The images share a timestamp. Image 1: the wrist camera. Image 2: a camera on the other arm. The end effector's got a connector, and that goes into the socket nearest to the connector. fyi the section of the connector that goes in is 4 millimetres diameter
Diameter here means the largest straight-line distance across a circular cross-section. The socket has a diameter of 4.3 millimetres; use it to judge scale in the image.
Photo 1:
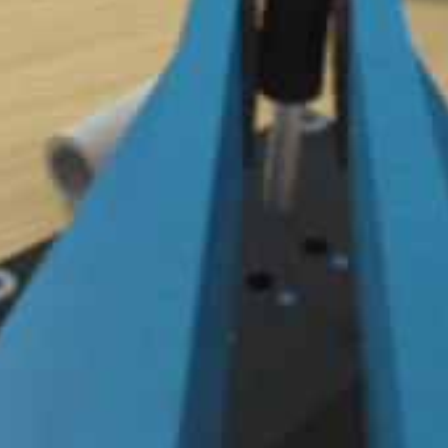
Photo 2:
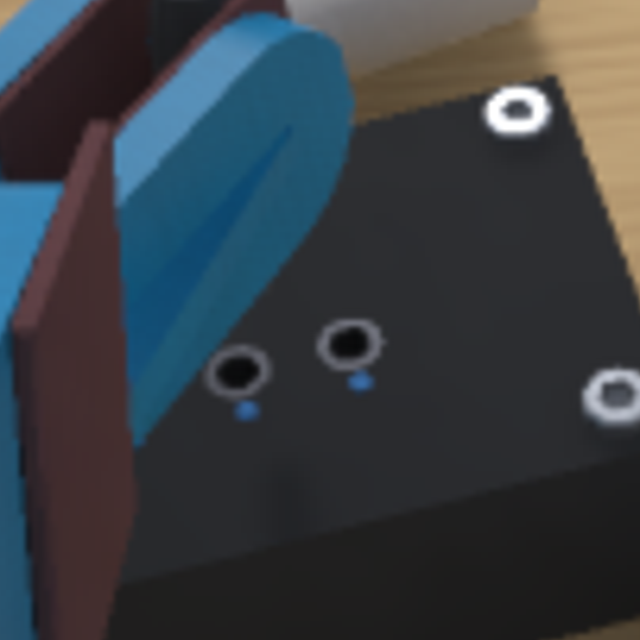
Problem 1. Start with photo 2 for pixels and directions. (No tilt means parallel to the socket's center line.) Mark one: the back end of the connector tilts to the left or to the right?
right
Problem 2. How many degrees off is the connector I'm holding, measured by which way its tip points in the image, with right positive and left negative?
-2°
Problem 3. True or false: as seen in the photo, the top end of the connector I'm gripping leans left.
False
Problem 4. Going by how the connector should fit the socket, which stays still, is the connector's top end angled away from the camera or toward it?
The top end is angled 2 degrees toward the camera.
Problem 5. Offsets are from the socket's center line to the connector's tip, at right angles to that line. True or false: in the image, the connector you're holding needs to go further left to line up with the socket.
True
